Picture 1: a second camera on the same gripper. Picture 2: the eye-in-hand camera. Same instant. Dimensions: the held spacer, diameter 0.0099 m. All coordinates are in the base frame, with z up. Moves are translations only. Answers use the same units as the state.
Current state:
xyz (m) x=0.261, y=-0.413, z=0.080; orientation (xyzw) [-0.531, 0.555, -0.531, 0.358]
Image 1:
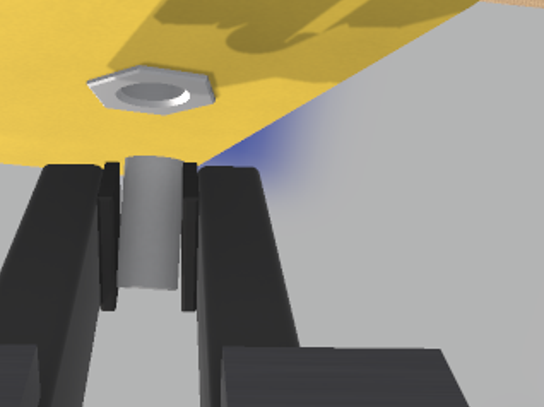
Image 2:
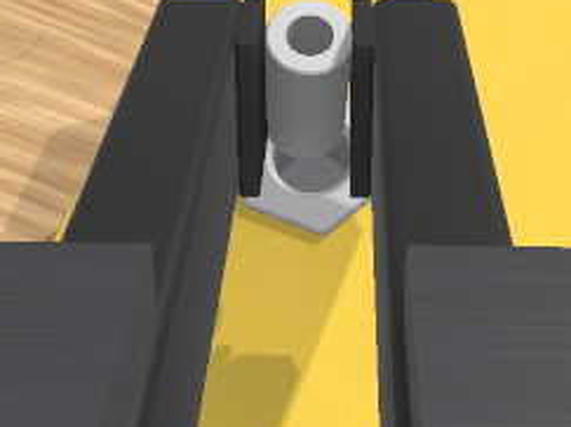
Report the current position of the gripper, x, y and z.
x=0.261, y=-0.413, z=0.080
